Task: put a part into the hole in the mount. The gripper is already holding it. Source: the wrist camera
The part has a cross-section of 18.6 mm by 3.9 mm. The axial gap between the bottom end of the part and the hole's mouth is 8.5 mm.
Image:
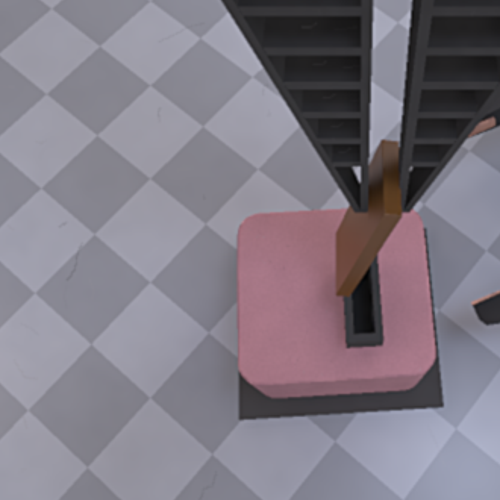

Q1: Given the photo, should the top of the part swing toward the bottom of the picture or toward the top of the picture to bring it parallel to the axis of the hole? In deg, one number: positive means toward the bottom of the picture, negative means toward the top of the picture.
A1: 7

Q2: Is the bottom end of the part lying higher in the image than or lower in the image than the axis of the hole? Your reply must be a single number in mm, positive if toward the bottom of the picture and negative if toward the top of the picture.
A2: -7.1

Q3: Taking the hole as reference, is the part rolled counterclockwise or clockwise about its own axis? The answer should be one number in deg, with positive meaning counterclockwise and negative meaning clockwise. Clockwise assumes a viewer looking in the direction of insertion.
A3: -4

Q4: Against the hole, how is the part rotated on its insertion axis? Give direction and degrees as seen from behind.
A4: Clockwise 4°

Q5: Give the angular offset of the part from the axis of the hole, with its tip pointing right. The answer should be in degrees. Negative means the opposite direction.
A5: -14

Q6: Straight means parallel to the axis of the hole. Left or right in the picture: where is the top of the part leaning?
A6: Right
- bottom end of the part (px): [341, 265]
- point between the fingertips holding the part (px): [381, 199]
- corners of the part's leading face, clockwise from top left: [335, 234], [348, 235], [349, 297], [335, 295]
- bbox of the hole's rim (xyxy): [349, 262, 375, 333]
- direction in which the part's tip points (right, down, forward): [-0.24, 0.41, 0.88]
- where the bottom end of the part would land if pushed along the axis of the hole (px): [342, 273]
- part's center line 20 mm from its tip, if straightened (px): [340, 241]
